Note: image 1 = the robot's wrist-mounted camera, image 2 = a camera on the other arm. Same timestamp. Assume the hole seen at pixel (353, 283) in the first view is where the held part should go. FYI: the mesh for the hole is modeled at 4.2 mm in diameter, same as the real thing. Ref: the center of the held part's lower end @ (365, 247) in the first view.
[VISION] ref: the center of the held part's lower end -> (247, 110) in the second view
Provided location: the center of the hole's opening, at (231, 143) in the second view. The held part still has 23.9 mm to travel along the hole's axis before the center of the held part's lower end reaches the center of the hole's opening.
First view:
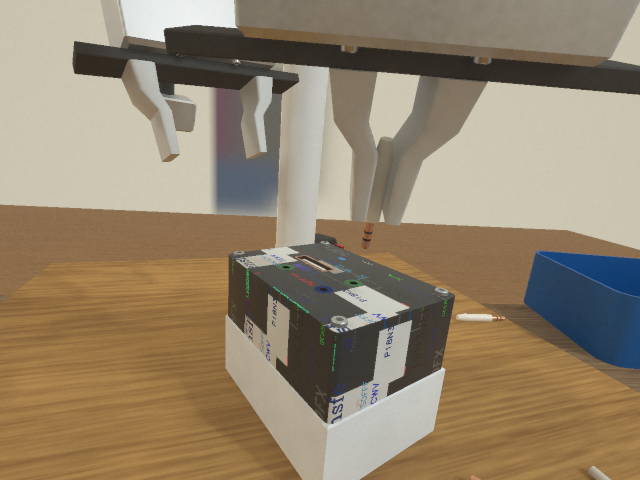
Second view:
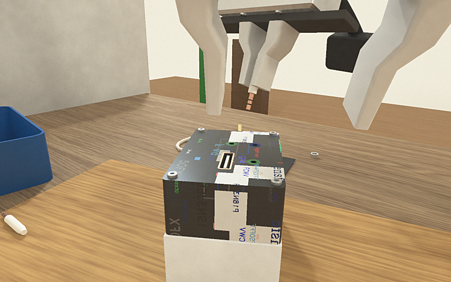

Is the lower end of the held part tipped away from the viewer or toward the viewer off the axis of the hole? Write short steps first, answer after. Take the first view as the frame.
If it were straight, the held part would be seen about 75° from end-on
It's seen about 56° from end-on
Its rear end leans 75 - 56 = 19° toward the viewer, so its lower end points away from the viewer
Answer: away
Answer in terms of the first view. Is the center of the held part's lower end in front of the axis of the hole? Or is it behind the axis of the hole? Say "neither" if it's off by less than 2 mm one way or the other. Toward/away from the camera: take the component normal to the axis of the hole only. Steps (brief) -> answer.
The first view: lower end at (365, 247), hole at (353, 283)
The second view: lower end at (247, 110), hole at (231, 143)
Let g be the gap along the axis, d the offset away from the first view's camera, and s the offset to the right in the first view
s ≈ 3.4 mm
In the first view it looks 15.4 mm out along the axis: 0.93 g + 0.36 d = 15.4
In the second view it looks 12.6 mm across the axis (right is positive): -0.77 d - 0.64 s = 12.6
Solving: g = 24.0 mm, d = -19.2 mm
Answer: in front
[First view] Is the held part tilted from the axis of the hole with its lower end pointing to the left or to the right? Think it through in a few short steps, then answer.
Lower end at (365, 247)
30 mm back along its center line: (378, 181)
If it were straight, that would be at (373, 174)
The difference has a component of 5.4 px to the right
At about 2.66 px/mm, that's 5.4 / 2.66 = 2.0 mm
Its rear end leans asin(2.0 / 30) = 4° that way, so its lower end points to the left
Answer: left
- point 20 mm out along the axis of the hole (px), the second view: (232, 119)
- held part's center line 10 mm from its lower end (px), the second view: (250, 97)
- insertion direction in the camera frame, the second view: [-0.01, 0.94, 0.34]
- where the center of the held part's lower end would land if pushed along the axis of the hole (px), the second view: (246, 137)
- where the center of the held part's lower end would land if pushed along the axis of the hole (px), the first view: (359, 299)
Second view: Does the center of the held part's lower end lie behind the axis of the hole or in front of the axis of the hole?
behind
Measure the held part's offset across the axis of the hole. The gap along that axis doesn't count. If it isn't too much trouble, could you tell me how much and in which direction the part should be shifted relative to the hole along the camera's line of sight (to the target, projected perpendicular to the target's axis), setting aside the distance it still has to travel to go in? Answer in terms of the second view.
15.3 mm toward the camera
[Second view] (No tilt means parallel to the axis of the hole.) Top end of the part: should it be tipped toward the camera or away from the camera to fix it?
toward
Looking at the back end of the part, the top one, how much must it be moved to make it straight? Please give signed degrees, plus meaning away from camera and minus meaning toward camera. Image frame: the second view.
-16°
